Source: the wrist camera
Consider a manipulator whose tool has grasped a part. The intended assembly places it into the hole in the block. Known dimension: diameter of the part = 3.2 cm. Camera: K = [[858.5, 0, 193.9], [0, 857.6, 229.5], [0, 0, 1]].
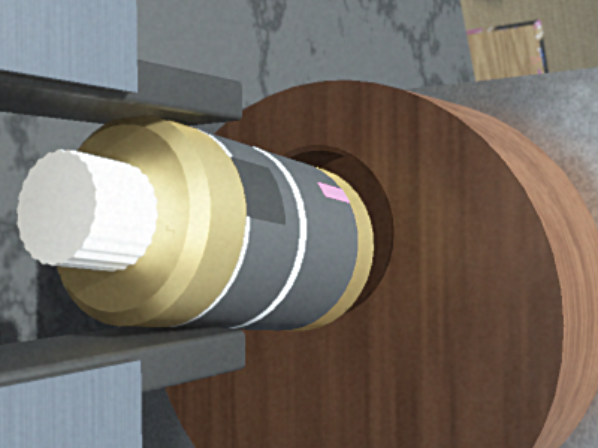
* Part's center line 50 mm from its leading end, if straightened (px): [132, 258]
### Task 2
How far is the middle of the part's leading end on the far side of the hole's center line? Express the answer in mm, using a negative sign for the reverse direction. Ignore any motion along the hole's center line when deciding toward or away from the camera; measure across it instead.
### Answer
-4
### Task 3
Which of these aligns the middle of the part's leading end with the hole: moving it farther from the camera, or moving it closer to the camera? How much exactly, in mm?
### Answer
Farther, 4 mm
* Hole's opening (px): [313, 232]
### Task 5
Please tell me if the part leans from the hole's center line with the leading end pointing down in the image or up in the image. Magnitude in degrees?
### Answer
Down, 6.7°
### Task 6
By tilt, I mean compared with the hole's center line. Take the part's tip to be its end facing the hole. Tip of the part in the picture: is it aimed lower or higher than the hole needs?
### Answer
lower
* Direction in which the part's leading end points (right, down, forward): [0.62, 0.11, 0.78]
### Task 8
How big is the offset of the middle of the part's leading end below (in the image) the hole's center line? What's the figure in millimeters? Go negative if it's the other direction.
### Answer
3
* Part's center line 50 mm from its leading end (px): [133, 220]
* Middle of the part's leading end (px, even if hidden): [303, 249]
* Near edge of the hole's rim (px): [388, 228]
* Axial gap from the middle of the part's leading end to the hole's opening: 10 mm
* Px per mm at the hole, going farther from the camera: 4.2
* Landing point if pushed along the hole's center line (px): [328, 247]
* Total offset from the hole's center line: 5 mm
